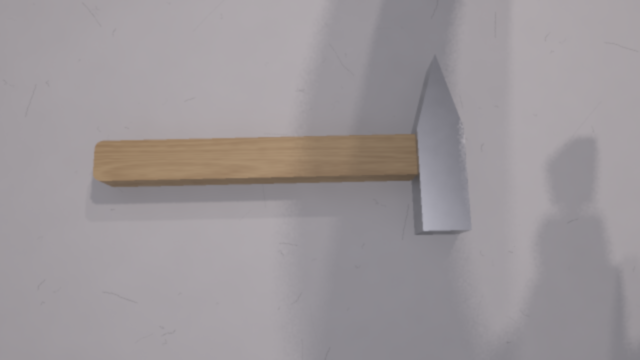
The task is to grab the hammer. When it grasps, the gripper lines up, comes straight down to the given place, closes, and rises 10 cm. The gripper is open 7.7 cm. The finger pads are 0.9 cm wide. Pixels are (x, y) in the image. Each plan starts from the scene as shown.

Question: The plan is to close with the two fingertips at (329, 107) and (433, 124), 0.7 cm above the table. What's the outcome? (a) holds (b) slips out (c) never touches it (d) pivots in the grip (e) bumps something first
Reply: e

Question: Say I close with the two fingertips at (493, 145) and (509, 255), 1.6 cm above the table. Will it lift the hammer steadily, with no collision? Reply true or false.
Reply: false
